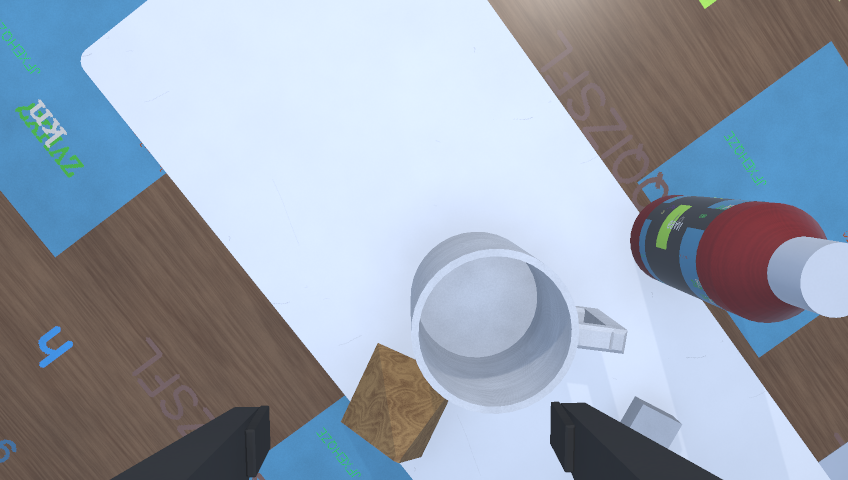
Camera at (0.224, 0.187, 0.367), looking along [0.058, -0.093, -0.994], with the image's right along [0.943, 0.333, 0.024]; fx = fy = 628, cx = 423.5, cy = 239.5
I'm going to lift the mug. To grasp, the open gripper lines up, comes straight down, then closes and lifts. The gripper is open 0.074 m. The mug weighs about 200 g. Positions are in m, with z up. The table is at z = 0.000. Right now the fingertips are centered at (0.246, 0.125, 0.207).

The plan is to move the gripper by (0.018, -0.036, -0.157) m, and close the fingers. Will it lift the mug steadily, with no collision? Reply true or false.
false
